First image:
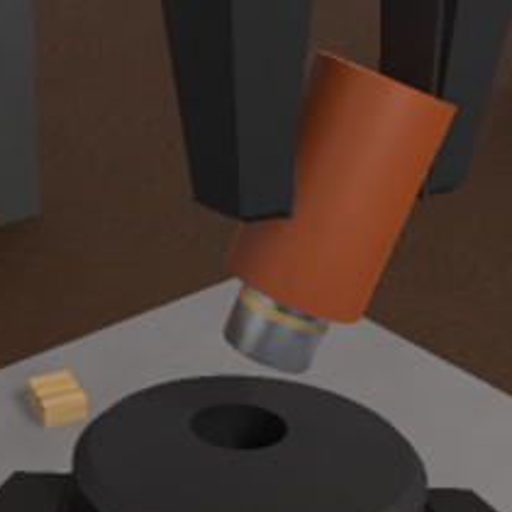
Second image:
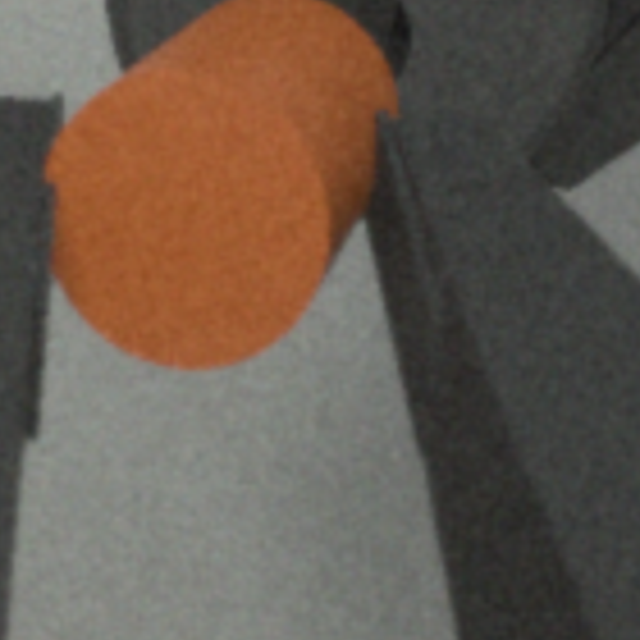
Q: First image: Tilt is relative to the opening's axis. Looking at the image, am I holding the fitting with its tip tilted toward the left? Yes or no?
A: Yes
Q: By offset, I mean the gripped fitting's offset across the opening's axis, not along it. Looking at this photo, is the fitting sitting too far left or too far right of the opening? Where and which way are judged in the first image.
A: It's sitting too far right.
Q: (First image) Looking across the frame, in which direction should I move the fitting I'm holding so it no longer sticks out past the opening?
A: To the left.
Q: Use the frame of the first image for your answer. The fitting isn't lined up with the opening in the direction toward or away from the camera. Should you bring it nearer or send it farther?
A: Nearer
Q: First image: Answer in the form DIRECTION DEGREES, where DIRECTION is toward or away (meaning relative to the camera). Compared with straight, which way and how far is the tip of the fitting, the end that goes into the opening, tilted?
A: toward 5.4
